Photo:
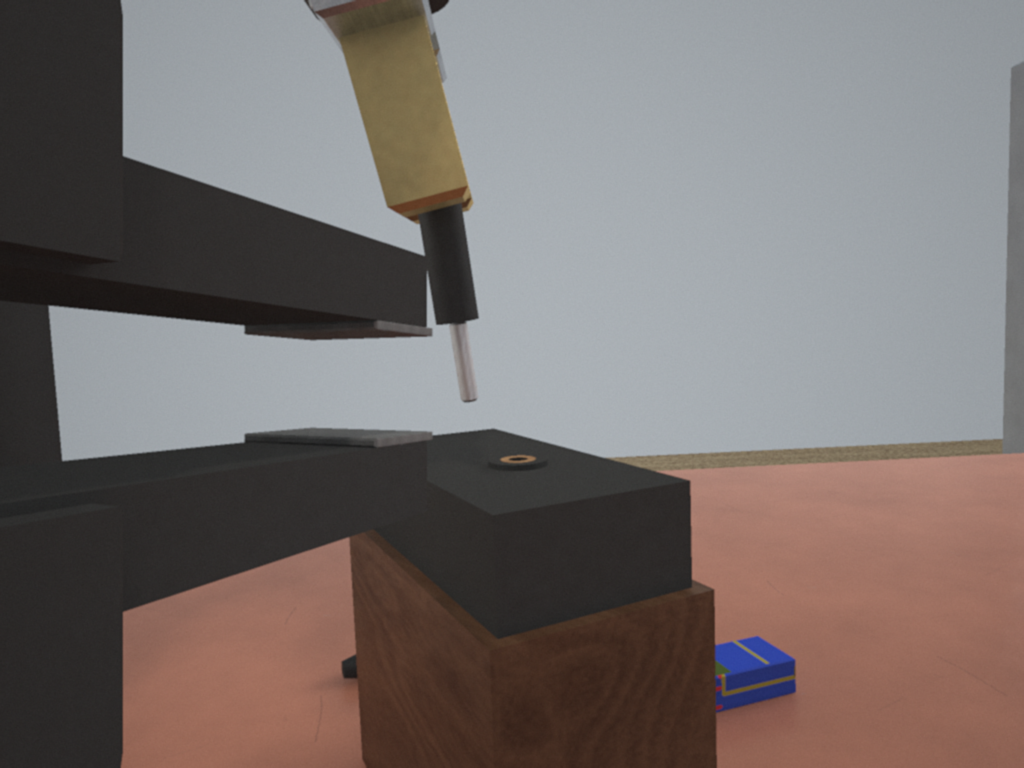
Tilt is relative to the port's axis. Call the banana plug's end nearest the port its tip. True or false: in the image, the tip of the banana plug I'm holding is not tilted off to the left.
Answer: True
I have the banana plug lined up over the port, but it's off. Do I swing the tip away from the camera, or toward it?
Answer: Toward the camera.
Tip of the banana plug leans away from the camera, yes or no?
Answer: Yes
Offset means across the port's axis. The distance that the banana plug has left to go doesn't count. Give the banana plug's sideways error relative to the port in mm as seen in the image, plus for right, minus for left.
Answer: -10 mm
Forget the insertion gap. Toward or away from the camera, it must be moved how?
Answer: Away from the camera
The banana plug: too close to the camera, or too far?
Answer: Too close
